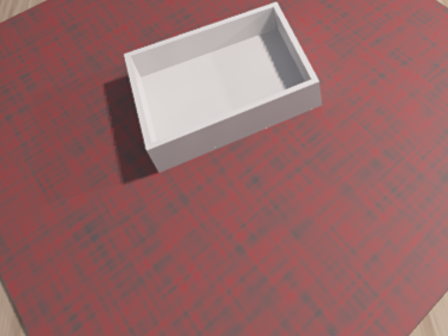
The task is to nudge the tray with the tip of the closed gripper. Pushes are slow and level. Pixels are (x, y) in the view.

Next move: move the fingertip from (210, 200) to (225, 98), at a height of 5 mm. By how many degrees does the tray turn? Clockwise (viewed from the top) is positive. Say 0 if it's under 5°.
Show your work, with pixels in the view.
In the view, it goes mostly up.
The center of mass is at (224, 83). Projected to the push's height, it's at (225, 87).
The push's line passes through the center of mass.
Pushing up, through the center of mass, slides it with almost no turn.
Answer: 0
